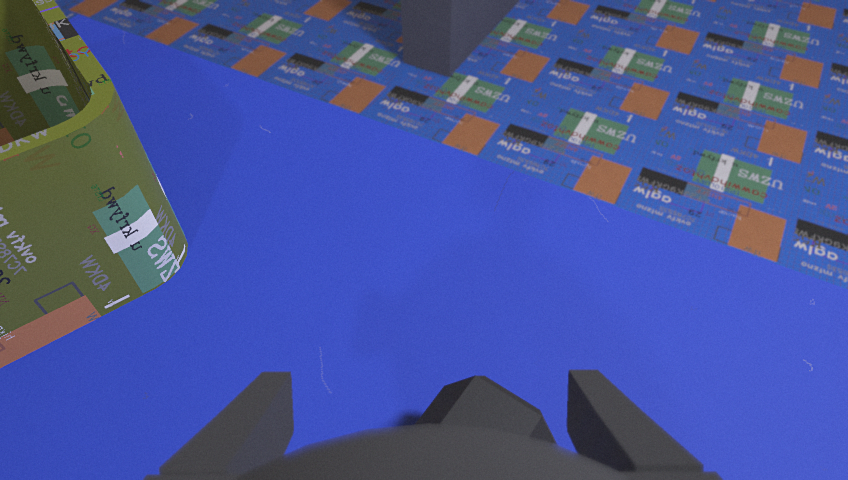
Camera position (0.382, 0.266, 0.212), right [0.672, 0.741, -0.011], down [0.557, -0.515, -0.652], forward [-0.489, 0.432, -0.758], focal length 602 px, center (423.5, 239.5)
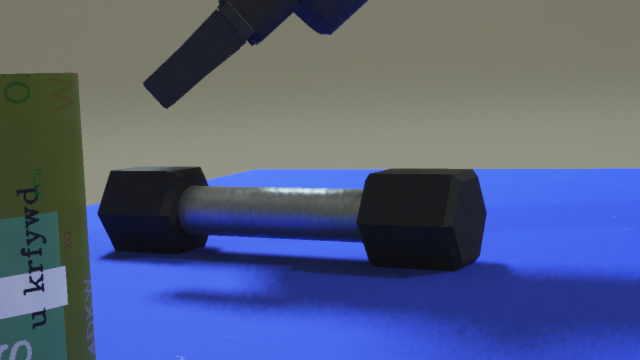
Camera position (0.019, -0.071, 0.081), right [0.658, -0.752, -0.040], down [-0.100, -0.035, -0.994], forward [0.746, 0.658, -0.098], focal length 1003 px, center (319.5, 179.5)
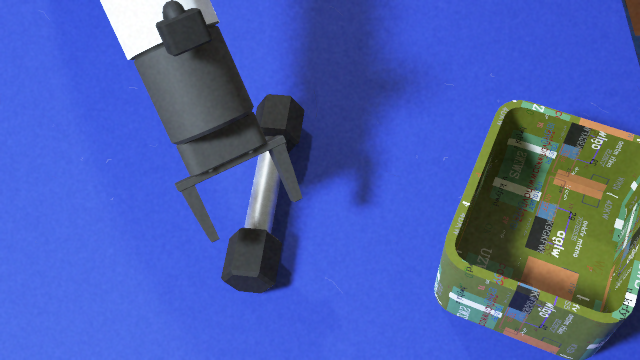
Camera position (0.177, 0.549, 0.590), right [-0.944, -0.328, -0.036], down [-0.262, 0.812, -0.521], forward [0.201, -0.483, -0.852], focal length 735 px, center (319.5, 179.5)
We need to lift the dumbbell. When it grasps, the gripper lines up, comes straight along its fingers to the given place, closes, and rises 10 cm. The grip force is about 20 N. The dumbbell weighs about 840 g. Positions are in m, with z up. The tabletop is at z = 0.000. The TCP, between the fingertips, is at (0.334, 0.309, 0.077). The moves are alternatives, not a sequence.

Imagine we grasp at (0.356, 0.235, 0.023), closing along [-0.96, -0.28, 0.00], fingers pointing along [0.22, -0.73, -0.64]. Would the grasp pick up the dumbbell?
Yes.

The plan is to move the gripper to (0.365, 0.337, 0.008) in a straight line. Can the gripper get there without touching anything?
No
